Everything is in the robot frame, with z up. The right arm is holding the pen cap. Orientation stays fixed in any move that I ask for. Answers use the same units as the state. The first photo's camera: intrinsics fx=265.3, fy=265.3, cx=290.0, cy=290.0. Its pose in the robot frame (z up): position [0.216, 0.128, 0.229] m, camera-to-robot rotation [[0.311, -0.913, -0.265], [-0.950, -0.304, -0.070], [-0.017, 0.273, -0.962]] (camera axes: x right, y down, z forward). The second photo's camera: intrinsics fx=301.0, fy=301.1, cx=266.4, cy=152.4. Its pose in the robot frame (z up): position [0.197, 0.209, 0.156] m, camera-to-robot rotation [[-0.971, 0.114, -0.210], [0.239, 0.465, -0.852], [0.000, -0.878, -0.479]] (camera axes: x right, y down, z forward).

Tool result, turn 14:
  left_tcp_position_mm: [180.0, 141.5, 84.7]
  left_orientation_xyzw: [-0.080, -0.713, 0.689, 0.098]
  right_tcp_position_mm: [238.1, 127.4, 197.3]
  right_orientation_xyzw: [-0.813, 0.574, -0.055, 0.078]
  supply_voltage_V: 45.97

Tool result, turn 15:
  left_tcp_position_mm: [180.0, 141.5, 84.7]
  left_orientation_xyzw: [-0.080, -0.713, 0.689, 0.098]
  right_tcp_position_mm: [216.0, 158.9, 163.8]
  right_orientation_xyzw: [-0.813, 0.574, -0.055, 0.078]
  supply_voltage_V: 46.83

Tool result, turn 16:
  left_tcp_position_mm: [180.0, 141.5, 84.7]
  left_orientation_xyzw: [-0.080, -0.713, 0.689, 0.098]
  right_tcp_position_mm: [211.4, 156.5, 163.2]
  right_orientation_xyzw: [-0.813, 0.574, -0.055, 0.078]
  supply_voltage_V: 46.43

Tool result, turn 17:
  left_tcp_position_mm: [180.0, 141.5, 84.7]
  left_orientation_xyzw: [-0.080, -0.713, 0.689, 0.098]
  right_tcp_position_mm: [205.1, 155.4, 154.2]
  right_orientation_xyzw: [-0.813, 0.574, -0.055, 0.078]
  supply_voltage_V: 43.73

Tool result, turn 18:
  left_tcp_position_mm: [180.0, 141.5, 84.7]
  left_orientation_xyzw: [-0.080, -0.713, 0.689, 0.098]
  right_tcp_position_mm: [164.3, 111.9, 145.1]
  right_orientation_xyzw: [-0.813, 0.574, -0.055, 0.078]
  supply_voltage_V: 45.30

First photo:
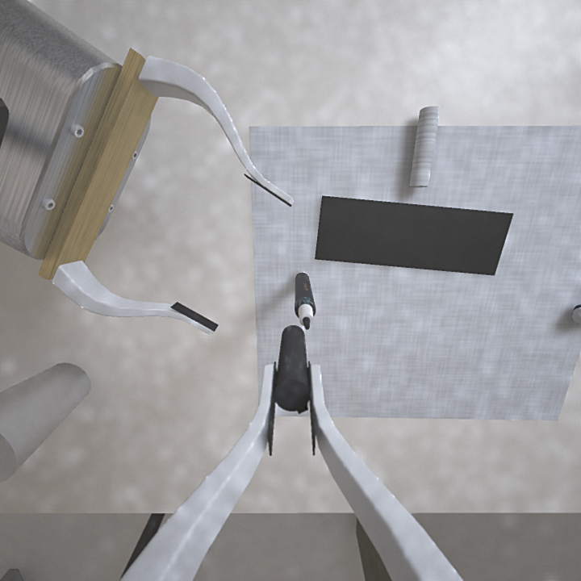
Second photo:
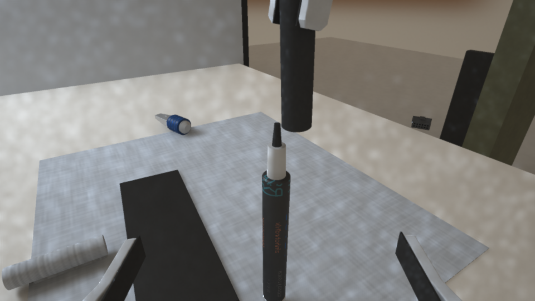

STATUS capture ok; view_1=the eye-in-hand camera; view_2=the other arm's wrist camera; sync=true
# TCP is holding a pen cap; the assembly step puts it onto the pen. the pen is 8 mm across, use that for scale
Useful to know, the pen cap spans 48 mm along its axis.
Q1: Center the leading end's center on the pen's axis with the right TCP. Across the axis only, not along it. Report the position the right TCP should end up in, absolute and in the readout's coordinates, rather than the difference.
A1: [170.4, 106.8, 145.1]
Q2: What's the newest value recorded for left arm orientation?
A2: [-0.080, -0.713, 0.689, 0.098]
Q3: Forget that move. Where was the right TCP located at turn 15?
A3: [216.0, 158.9, 163.8]
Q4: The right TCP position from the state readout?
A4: [164.3, 111.9, 145.1]
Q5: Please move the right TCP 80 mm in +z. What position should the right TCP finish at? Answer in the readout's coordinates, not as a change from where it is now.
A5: [164.3, 111.9, 225.1]
